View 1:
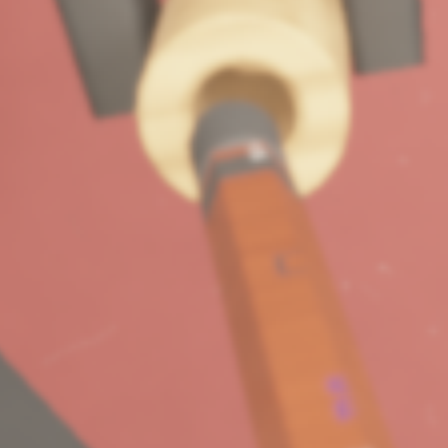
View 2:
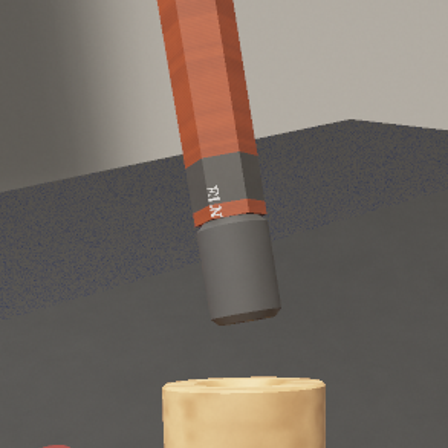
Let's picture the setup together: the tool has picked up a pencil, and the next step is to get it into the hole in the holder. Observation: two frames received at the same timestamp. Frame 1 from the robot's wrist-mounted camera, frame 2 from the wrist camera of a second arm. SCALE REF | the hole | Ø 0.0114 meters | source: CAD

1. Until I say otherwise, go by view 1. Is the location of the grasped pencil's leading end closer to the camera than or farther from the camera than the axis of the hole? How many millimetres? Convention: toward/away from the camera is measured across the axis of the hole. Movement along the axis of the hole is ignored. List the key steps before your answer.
View 1: leading end at (232, 142), hole at (243, 117)
View 2: leading end at (247, 321), hole at (243, 382)
Let g be the gap along the axis, d the offset away from view 1's camera, and s the offset to the right in view 1
s ≈ -0.7 mm
In view 1 it looks 2.7 mm out along the axis: 0.33 g + 0.94 d = 2.7
In view 2 it looks 8.2 mm out along the axis: 1.0 g + 0.07 d + 0.02 s = 8.2
Solving: g = 8.2 mm, d = 0.0 mm
Final answer: 0.0 mm
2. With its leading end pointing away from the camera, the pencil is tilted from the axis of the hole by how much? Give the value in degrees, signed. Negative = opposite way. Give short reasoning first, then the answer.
Leading end at (232, 142)
50 mm back along its center line: (294, 346)
If it were straight, that would be at (202, 352)
The difference has a component of 15.1 px closer to the camera
At about 11.2 px/mm, that's 15.1 / 11.2 = 1.3 mm
Its rear end leans asin(1.3 / 50) = 1° that way, so its leading end points farther from the camera
Final answer: 1
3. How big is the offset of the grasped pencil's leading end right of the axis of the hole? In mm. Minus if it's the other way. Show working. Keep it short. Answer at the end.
Leading end at (232, 142), hole at (243, 117)
Gap along the axis ≈ 8.3 mm
Pushed straight in, it lands at (236, 115)
Its miss has a component of 6.9 px left
Scale that way ≈ 9.49 px/mm
Offset = 6.9 / 9.49 = 0.7 mm
Final answer: -0.7
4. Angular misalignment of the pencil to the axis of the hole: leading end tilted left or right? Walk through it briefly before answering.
Leading end at (232, 142)
50 mm back along its center line: (294, 346)
If it were straight, that would be at (202, 352)
The difference has a component of 90.1 px right
At about 12.55 px/mm, that's 90.1 / 12.55 = 7.2 mm
Its rear end leans asin(7.2 / 50) = 8° that way, so its leading end points left
Final answer: Left
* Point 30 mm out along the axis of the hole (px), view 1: (229, 222)
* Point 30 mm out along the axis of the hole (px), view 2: (239, 152)
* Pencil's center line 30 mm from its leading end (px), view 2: (209, 89)
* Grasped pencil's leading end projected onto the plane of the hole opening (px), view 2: (248, 382)
